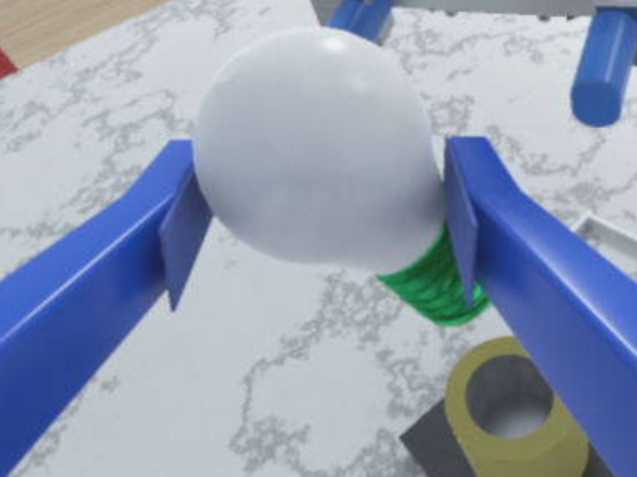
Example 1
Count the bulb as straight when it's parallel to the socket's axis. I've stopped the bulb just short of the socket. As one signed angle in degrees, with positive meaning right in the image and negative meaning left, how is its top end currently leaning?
-20°
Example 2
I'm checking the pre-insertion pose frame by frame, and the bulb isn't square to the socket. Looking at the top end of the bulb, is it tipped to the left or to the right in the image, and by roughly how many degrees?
To the left, about 20°
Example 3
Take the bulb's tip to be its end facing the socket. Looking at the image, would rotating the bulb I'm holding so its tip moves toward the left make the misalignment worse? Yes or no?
No
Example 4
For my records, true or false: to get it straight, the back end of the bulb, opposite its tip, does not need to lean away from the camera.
True
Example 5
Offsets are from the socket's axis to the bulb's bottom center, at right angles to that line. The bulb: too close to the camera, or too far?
Too close
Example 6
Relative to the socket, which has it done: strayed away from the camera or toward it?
toward
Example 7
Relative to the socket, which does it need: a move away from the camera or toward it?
away
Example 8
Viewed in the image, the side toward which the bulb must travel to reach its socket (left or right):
Right
